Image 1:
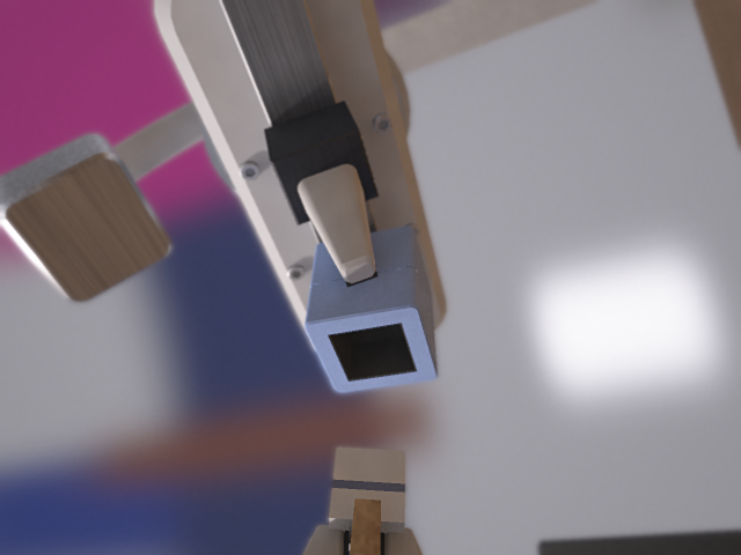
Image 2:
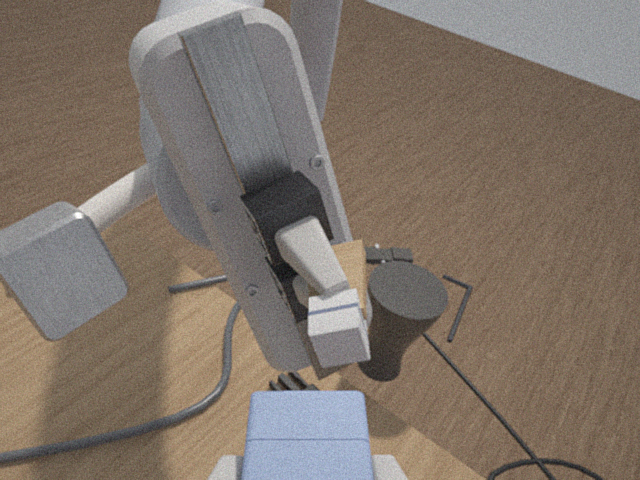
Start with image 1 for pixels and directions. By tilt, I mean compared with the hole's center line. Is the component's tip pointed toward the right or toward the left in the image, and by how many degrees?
Toward the right, 1.6°
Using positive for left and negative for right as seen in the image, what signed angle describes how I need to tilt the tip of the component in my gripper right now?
1.6°
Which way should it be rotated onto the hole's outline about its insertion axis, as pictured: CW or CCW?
CCW
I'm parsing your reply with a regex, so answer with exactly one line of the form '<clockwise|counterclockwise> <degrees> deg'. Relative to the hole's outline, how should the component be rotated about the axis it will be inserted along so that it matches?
counterclockwise 15.9 deg
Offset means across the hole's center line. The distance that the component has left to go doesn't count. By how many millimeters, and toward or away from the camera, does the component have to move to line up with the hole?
7.8 mm toward the camera.
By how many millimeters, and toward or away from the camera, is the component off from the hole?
7.8 mm away from the camera.
